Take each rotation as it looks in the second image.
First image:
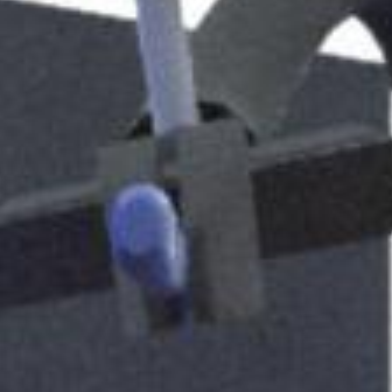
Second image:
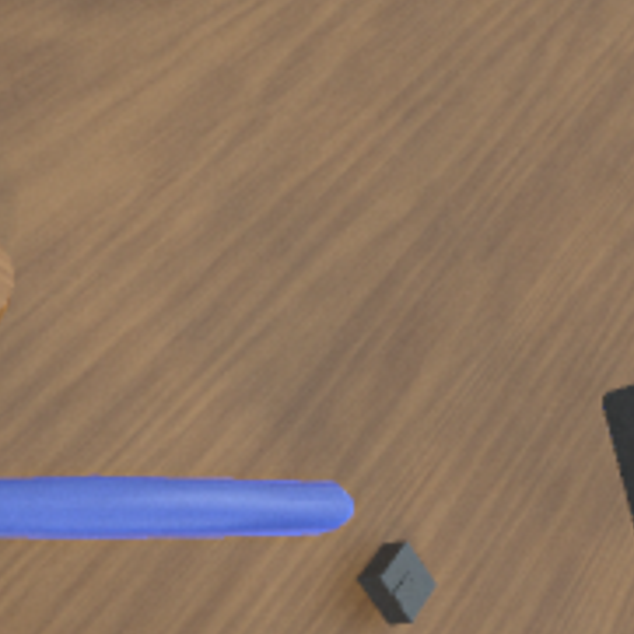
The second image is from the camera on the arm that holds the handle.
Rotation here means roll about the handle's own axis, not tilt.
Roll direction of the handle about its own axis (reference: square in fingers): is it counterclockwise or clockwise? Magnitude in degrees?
Counterclockwise, 11.8°
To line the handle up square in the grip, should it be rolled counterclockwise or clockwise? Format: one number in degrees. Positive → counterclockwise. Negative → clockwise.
-11.8
